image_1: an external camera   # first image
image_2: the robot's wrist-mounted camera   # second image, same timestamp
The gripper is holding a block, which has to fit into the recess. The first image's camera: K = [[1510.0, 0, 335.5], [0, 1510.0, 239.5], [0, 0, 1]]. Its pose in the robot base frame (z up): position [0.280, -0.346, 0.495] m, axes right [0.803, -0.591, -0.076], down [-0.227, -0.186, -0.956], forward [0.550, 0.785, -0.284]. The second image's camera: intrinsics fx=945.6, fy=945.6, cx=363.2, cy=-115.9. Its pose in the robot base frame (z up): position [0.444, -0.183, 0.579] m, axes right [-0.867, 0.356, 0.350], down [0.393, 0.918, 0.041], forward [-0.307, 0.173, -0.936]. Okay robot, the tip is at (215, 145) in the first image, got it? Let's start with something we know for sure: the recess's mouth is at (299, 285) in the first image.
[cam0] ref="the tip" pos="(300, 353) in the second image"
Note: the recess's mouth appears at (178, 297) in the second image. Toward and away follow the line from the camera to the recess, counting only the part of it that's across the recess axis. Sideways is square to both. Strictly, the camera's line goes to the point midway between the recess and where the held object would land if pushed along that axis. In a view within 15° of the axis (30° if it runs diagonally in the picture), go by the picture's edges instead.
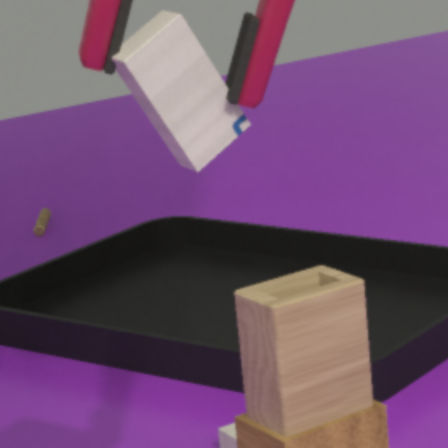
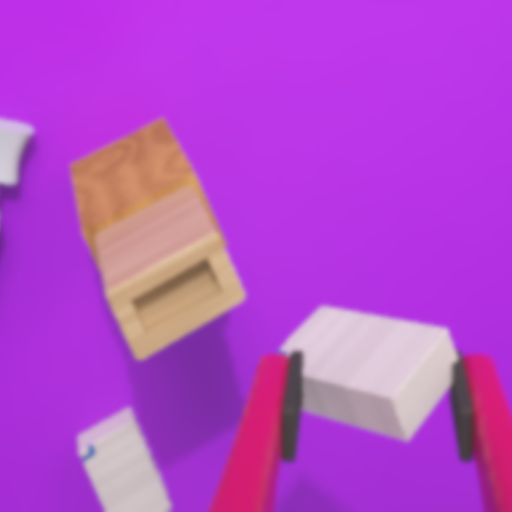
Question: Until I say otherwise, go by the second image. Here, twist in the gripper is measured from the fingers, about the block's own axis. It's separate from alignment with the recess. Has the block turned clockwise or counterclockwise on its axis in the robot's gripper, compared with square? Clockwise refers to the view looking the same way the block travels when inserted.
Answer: counterclockwise

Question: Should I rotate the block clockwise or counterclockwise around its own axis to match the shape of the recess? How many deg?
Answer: counterclockwise, 2°

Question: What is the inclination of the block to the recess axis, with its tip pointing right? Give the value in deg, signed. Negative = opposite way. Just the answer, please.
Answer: -29

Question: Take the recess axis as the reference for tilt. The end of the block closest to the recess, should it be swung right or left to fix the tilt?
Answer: It should be swung right.
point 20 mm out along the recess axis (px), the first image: (291, 195)
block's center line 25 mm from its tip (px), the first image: (153, 49)
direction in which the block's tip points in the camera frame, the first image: [0.45, 0.72, 0.53]
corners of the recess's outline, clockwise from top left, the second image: (130, 300), (207, 257), (224, 293), (147, 337)
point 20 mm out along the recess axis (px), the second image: (196, 347)
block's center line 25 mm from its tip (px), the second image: (410, 379)
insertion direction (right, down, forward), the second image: [-0.35, -0.04, 0.94]
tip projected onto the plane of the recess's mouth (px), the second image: (253, 270)
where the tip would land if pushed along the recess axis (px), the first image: (231, 299)
